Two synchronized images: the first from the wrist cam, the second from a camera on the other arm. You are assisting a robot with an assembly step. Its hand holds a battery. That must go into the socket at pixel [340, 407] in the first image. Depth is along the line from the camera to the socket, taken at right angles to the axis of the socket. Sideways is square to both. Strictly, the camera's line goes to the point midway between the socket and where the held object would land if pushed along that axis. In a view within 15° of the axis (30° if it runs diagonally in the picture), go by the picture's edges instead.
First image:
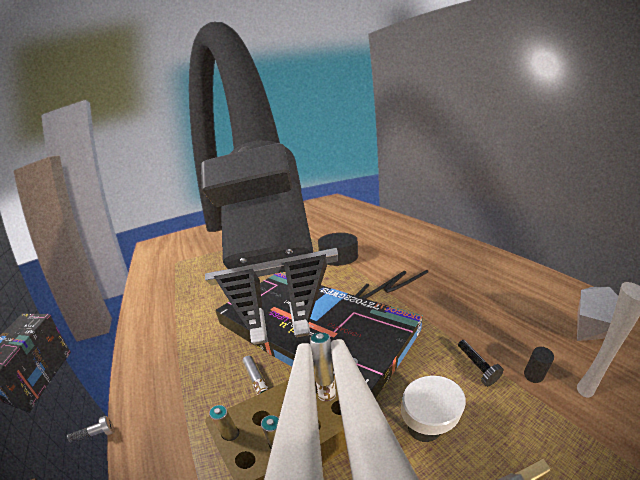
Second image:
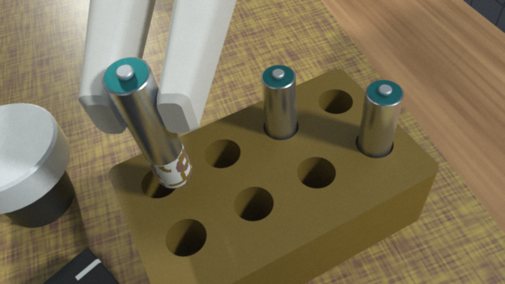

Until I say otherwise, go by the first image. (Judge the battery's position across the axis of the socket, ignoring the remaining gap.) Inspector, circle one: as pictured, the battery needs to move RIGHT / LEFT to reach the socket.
Right

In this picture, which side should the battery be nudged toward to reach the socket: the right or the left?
It should be nudged toward the right.

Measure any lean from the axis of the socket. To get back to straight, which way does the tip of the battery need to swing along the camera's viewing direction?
Away from the camera

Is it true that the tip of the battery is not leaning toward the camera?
No

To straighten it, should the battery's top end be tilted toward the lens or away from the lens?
Toward the lens, 7 degrees.

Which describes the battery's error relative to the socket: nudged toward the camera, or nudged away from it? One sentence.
It's nudged away from the camera.
